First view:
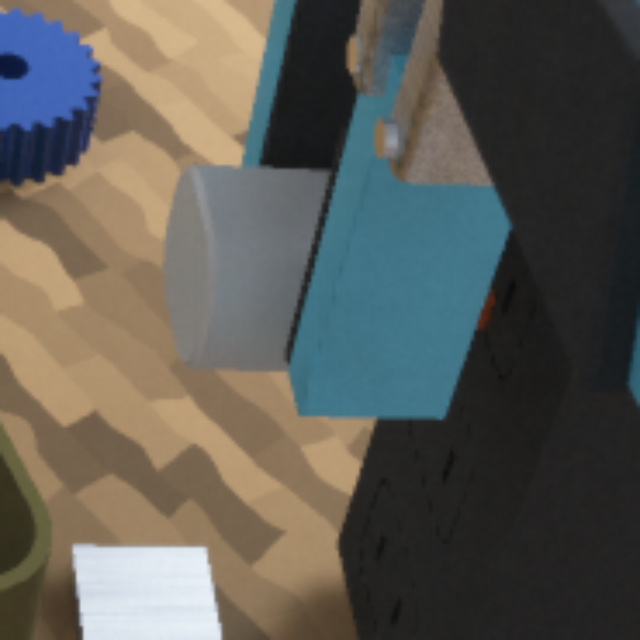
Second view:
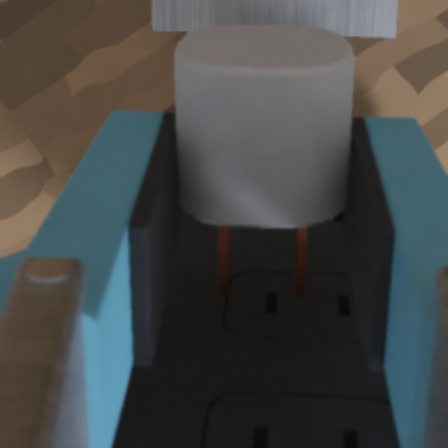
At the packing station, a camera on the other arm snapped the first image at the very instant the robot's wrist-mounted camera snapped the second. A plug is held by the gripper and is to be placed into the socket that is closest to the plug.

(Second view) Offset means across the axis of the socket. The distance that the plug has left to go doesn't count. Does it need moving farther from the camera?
Yes.
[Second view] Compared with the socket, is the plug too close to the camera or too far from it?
Too close
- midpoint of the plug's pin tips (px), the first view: [478, 276]
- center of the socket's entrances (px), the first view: [497, 265]
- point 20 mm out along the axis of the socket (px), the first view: [364, 262]
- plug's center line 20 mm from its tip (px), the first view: [342, 271]
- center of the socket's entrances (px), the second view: [307, 304]
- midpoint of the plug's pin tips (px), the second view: [262, 288]
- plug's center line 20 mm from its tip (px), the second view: [263, 181]
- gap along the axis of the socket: 6 mm
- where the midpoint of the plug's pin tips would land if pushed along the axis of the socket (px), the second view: [261, 319]
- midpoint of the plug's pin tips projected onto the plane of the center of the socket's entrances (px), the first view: [521, 277]
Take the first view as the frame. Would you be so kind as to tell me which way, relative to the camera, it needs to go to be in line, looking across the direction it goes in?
Away from the camera
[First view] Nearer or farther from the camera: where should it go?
farther
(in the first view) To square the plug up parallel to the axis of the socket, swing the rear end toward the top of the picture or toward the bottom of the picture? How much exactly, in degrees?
1° down
